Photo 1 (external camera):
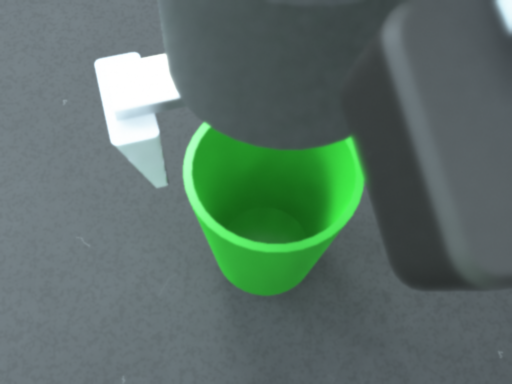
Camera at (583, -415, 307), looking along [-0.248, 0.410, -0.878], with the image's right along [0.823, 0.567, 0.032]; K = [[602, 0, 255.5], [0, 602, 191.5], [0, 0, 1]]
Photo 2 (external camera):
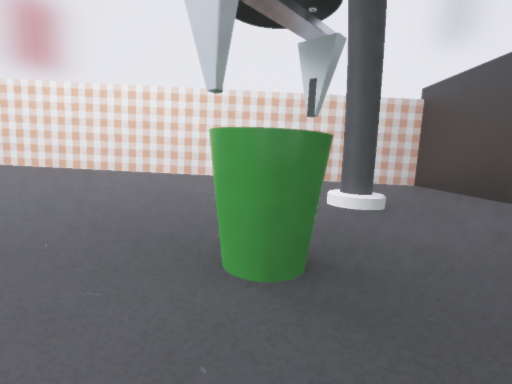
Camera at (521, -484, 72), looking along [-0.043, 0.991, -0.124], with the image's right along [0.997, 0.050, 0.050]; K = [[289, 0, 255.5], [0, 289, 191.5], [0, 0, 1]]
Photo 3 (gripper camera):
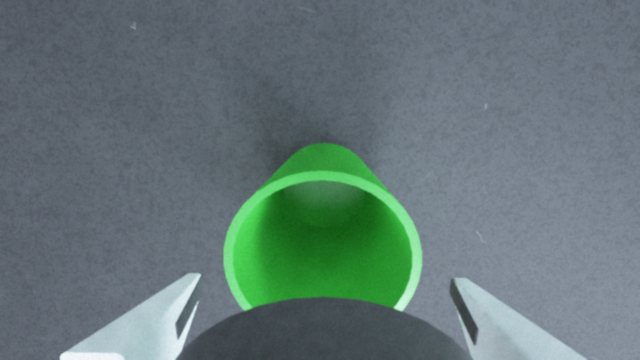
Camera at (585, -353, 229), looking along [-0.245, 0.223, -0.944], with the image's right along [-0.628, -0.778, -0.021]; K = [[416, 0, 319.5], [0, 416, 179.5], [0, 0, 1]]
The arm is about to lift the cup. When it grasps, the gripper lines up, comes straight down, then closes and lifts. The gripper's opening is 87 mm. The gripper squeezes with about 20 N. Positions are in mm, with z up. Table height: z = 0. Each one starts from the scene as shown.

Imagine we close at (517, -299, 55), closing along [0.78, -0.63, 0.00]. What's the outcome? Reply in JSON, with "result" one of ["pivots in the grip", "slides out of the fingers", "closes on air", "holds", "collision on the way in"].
{"result": "holds"}

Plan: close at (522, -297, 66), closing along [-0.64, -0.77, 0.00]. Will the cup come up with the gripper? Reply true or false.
true

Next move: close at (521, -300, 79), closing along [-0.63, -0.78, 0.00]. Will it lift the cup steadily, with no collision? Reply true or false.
true

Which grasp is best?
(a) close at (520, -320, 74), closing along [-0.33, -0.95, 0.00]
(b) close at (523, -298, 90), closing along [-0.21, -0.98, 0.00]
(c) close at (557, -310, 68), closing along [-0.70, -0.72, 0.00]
(a)

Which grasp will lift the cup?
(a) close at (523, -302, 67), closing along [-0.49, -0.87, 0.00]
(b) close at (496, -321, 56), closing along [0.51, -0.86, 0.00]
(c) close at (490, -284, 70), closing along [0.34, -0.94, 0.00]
(a)

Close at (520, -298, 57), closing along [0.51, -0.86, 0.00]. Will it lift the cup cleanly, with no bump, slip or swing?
Yes.
